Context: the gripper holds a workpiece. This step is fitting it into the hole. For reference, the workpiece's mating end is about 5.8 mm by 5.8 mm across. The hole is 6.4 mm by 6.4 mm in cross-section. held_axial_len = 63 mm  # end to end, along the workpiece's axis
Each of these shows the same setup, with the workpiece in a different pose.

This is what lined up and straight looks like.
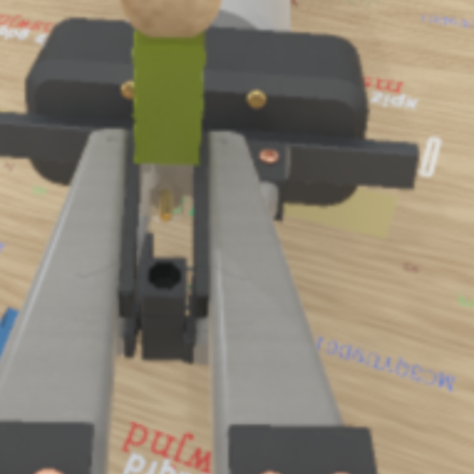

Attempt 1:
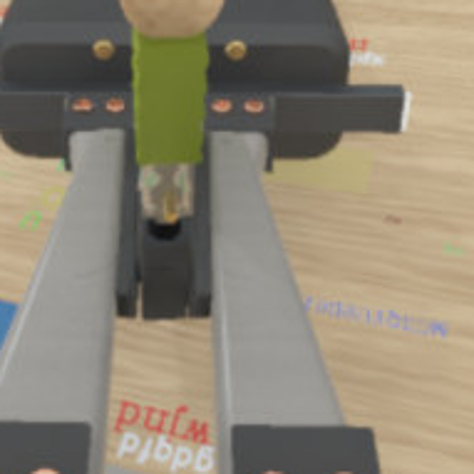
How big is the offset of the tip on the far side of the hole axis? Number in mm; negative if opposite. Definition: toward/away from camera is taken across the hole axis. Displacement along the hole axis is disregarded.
-0.1
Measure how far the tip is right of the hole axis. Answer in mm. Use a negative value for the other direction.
0.0
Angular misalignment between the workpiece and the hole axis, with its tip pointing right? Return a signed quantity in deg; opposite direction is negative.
0.0
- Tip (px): [165, 211]
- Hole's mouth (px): [164, 226]

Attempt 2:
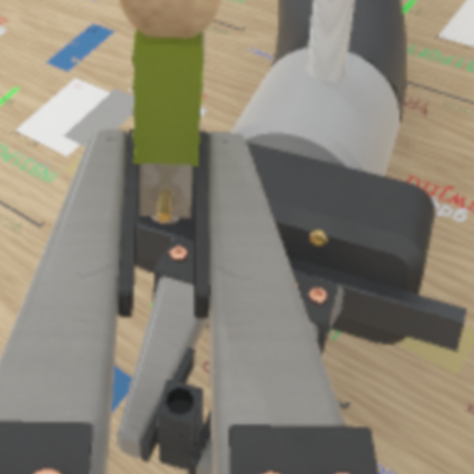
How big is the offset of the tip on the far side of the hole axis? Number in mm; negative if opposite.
+1.1
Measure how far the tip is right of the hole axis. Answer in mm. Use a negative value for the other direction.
-1.2
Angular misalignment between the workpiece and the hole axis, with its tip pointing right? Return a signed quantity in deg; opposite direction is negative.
-2.4
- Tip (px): [166, 211]
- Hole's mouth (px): [179, 401]

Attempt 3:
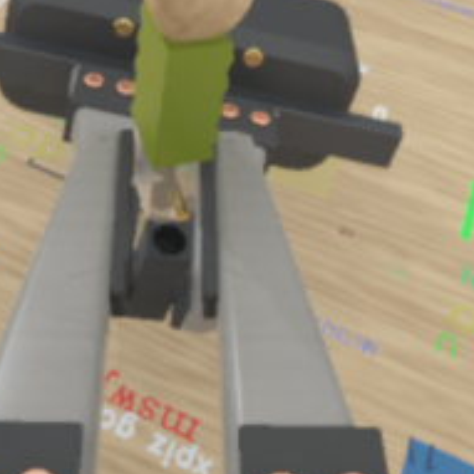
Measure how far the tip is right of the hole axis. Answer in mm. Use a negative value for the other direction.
-3.8
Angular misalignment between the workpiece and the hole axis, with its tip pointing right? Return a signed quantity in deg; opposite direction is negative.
+8.4
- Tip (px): [159, 210]
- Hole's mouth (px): [169, 239]

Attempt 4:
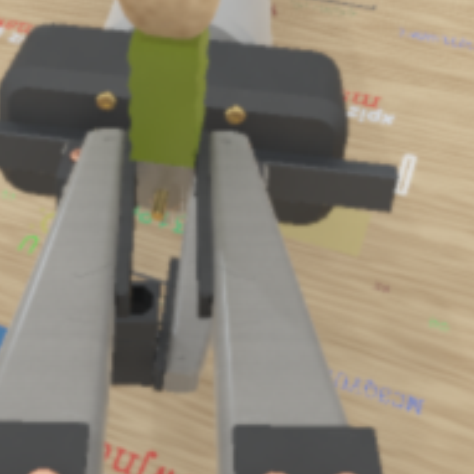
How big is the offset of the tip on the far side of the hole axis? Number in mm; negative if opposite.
+6.4
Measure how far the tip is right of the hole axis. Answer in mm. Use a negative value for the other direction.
+4.1
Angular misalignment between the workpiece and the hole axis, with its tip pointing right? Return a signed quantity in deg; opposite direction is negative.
+2.8
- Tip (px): [166, 211]
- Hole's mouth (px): [136, 299]

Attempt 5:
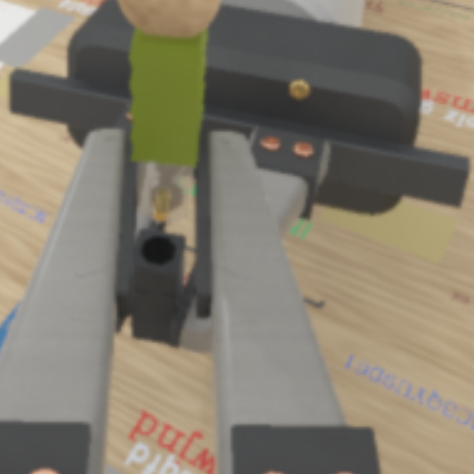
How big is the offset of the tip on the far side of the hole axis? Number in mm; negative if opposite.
+2.0
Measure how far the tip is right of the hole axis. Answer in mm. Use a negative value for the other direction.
+1.3
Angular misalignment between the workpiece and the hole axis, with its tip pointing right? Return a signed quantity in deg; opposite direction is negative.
0.0
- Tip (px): [166, 211]
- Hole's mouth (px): [158, 250]

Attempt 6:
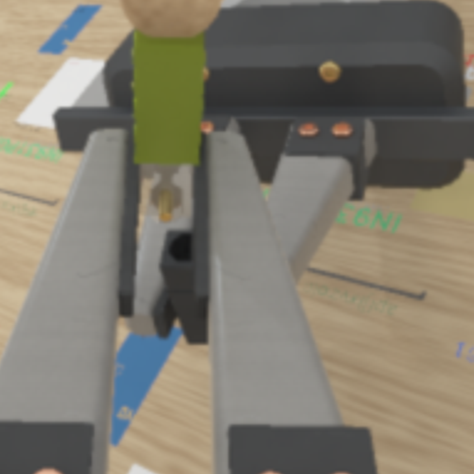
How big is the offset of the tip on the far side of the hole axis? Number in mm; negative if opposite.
+2.7
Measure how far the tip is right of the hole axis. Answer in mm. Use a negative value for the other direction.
-1.4
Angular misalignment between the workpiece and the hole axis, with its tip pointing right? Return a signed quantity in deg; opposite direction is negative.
-12.3
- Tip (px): [165, 211]
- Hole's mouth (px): [185, 247]

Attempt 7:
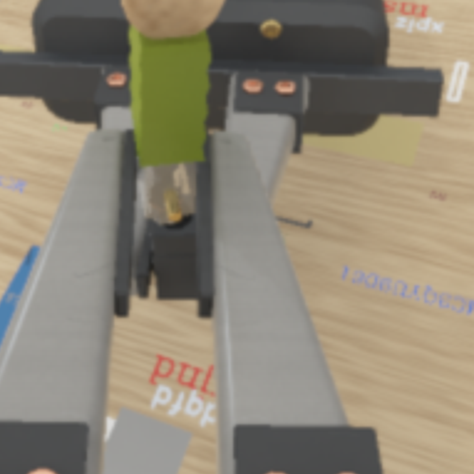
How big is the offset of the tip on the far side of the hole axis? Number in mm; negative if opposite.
-3.2
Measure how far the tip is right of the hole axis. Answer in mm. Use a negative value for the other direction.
-1.9
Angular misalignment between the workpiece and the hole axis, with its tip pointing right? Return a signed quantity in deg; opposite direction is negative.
-3.1
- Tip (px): [164, 211]
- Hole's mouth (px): [175, 214]
